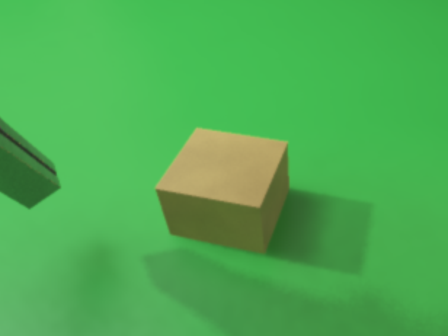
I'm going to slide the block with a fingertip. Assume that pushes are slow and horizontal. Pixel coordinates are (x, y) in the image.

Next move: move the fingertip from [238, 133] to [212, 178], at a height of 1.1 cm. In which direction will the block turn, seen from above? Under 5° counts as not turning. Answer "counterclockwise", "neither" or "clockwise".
counterclockwise

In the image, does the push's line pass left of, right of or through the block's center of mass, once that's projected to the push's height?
Left of it

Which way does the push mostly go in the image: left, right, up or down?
down
